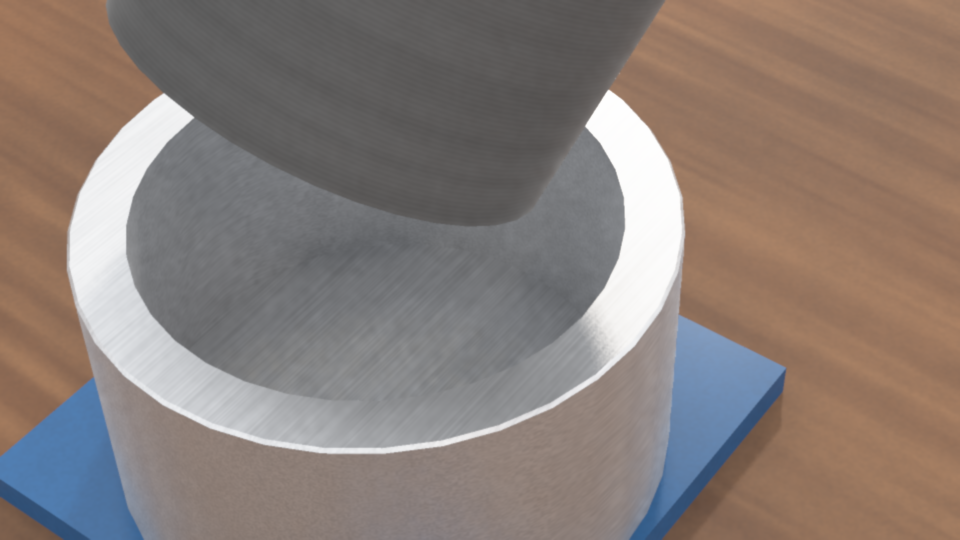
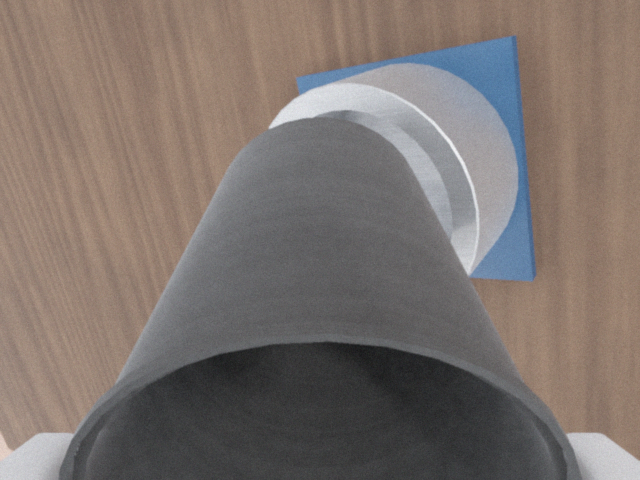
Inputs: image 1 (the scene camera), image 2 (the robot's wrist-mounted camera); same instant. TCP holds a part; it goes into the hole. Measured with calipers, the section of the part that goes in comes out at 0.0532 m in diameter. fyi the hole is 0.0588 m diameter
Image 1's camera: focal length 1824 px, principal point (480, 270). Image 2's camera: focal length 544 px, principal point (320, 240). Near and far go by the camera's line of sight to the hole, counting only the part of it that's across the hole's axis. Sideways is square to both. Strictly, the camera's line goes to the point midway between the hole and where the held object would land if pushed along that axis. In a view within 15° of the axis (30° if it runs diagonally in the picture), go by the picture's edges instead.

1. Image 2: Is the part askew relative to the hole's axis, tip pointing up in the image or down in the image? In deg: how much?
24° up
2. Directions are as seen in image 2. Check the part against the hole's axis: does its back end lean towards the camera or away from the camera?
towards
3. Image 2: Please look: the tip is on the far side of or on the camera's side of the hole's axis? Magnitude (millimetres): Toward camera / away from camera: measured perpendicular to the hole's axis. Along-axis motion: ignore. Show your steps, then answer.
Image 2: tip at (320, 215), hole at (354, 212)
Image 1: tip at (330, 89), hole at (376, 211)
Let g be the gap along the axis, d the offset away from image 2's camera, and s the offset downward in image 2
s ≈ -4.6 mm
In image 2 it looks 7.7 mm out along the axis: 0.6 g + 0.8 d + 0.02 s = 7.7
In image 1 it looks 14.2 mm out along the axis: 0.73 g - 0.66 d - 0.17 s = 14.2
Solving: g = 16.2 mm, d = -2.4 mm
Answer: 2.4 mm to the camera's side
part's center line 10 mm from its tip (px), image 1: (367, 13)
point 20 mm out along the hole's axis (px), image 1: (364, 79)
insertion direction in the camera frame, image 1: [0.02, 0.70, 0.71]
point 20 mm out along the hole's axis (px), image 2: (316, 239)
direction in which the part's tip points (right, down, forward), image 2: [0.00, -0.52, 0.86]
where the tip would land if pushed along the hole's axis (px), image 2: (350, 195)
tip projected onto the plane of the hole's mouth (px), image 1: (341, 194)
